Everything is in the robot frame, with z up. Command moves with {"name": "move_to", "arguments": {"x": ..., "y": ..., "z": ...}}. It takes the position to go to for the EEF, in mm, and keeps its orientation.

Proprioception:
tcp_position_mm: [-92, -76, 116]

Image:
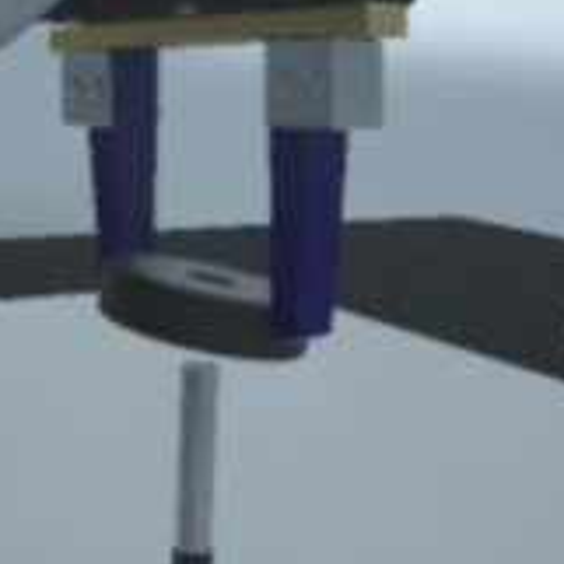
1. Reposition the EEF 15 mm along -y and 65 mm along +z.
{"name": "move_to", "arguments": {"x": -92, "y": -91, "z": 181}}
